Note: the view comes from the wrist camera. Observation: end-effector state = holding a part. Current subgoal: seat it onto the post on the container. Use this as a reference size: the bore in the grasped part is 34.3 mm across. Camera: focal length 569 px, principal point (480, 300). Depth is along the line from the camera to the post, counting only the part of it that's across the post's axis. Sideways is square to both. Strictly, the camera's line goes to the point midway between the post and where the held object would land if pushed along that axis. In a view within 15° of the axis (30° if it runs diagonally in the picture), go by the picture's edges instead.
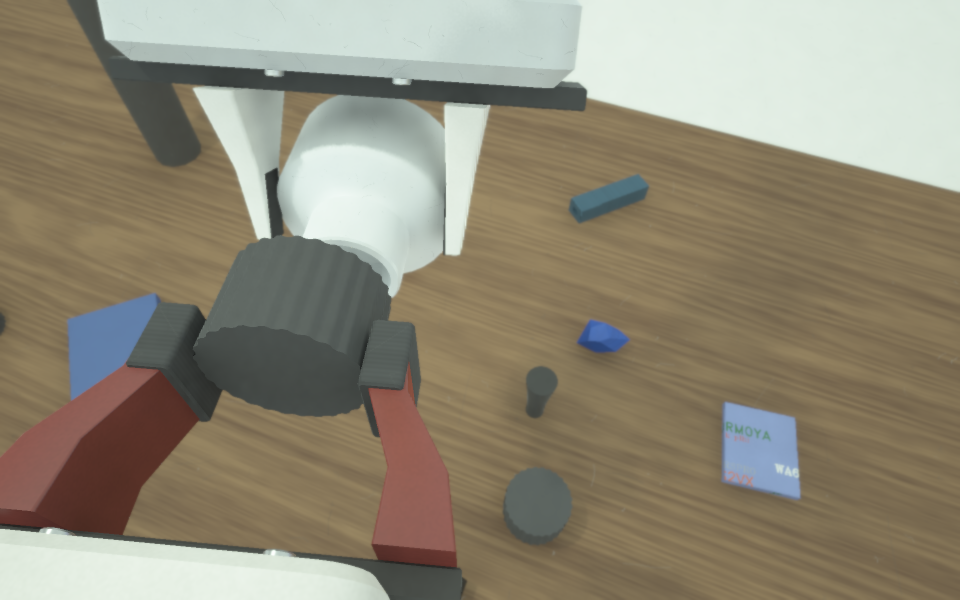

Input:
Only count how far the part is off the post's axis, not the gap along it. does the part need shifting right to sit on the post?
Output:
yes
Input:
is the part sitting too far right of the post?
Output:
no
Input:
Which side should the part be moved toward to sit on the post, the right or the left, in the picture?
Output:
right
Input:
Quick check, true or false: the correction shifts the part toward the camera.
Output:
False
